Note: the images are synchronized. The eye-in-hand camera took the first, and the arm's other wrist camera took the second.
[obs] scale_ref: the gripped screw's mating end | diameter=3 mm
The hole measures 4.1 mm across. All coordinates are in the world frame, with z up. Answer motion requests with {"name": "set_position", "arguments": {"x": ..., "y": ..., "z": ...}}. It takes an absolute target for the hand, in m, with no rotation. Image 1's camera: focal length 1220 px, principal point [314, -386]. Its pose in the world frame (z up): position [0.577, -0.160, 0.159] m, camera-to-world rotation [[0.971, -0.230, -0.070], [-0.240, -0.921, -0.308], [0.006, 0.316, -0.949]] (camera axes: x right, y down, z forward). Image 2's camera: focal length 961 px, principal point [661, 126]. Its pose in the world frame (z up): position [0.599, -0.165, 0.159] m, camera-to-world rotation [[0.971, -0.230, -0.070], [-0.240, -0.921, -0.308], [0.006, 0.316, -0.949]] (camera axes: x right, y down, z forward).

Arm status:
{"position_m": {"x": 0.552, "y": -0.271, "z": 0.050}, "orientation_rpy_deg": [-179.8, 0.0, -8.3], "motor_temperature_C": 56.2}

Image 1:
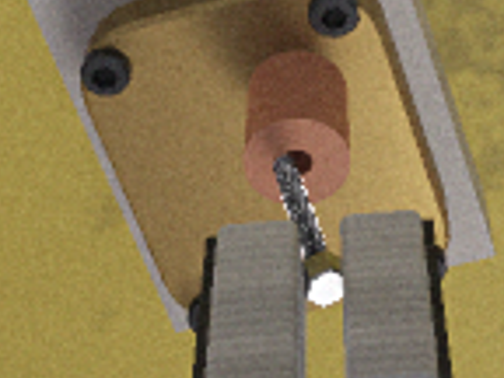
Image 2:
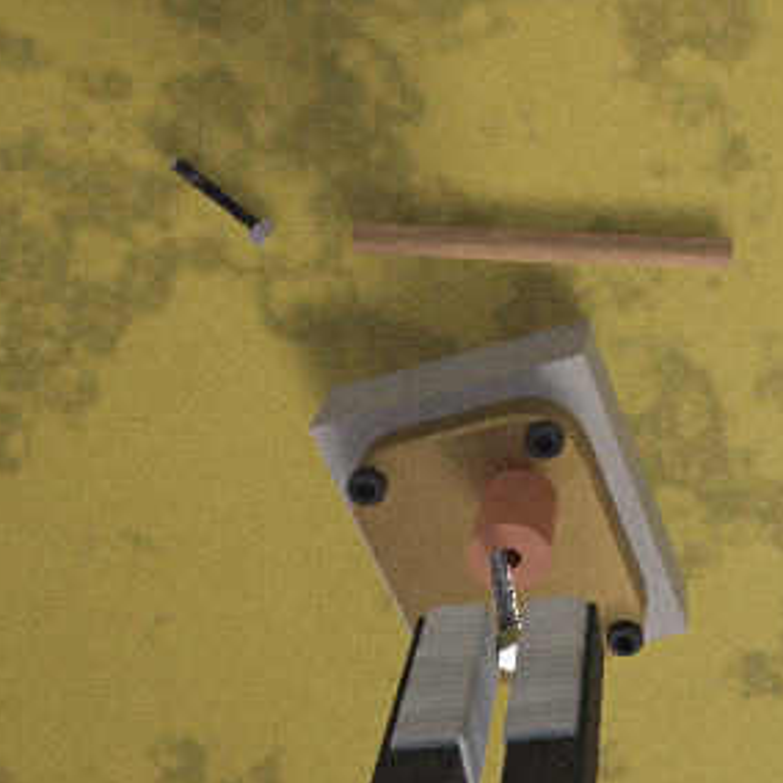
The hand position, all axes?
{"x": 0.552, "y": -0.271, "z": 0.050}

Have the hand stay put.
{"name": "set_position", "arguments": {"x": 0.552, "y": -0.271, "z": 0.050}}

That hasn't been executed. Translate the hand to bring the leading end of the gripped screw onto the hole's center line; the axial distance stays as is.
{"name": "set_position", "arguments": {"x": 0.554, "y": -0.272, "z": 0.050}}
